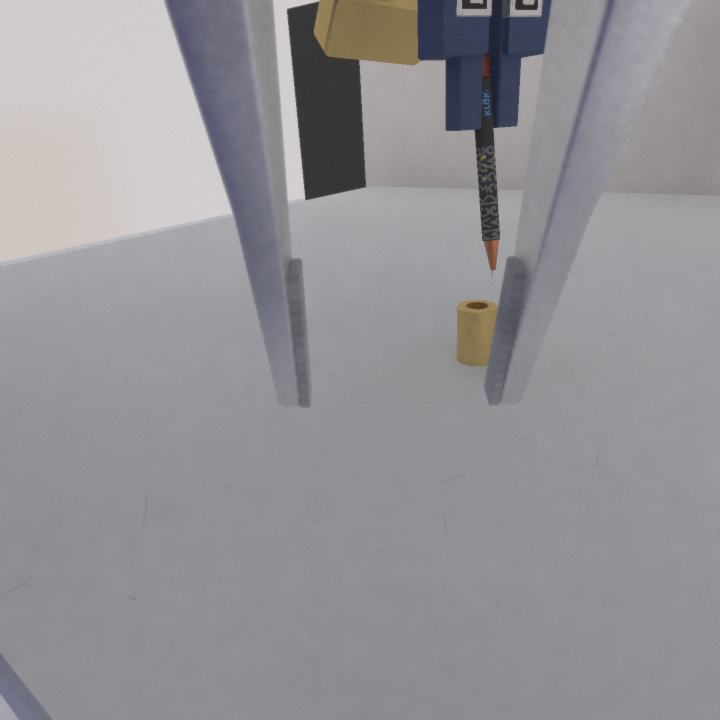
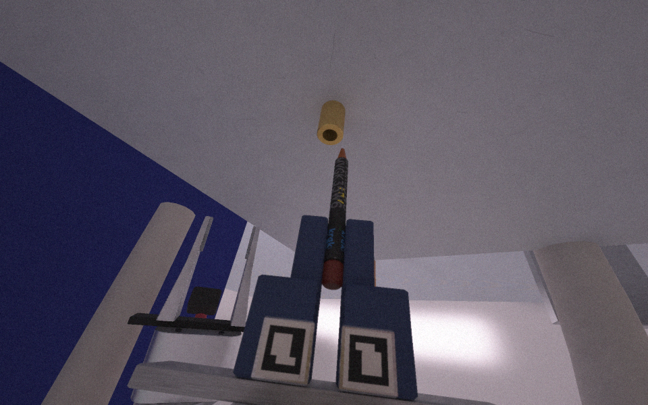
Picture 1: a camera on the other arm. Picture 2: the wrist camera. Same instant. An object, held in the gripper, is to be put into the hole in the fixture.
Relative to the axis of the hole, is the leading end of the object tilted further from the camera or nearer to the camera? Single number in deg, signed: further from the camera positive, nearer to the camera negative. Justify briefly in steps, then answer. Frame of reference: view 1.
If it were straight, the object would be seen about 74° from end-on
It's seen about 82° from end-on
Its tail end leans 82 - 74 = 8° further from the camera, so its leading end points nearer to the camera
Answer: -8
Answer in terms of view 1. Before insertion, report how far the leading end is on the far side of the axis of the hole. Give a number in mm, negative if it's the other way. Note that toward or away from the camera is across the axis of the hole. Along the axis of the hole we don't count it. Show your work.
View 1: leading end at (493, 279), hole at (477, 305)
View 2: leading end at (342, 145), hole at (329, 135)
Let g be the gap along the axis, d the offset away from view 1's camera, and s the offset to the right in view 1
s ≈ 7.5 mm
In view 1 it looks 12.7 mm out along the axis: 0.95 g + 0.32 d = 12.7
In view 2 it looks 5.7 mm out along the axis: 0.65 g - 0.64 d + 0.4 s = 5.7
Solving: g = 11.0 mm, d = 7.0 mm
Answer: 7.0
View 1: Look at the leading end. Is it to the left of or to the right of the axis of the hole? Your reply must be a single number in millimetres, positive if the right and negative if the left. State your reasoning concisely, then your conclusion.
Leading end at (493, 279), hole at (477, 305)
Gap along the axis ≈ 11.1 mm
Pushed straight in, it lands at (492, 301)
Its miss has a component of 15.4 px to the right
Scale that way ≈ 2.06 px/mm
Offset = 15.4 / 2.06 = 7.5 mm
Answer: 7.5
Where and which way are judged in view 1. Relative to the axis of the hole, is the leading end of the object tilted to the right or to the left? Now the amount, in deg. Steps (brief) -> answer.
Leading end at (493, 279)
50 mm back along its center line: (486, 174)
If it were straight, that would be at (498, 173)
The difference has a component of 11.4 px to the left
At about 2.22 px/mm, that's 11.4 / 2.22 = 5.1 mm
Its tail end leans asin(5.1 / 50) = 6° that way, so its leading end points to the right
Answer: right, 6°
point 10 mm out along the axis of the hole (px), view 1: (477, 286)
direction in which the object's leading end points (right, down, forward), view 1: [0.13, 0.96, 0.25]
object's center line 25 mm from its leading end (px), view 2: (341, 167)
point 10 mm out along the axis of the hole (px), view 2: (328, 144)
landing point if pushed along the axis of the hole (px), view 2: (343, 135)
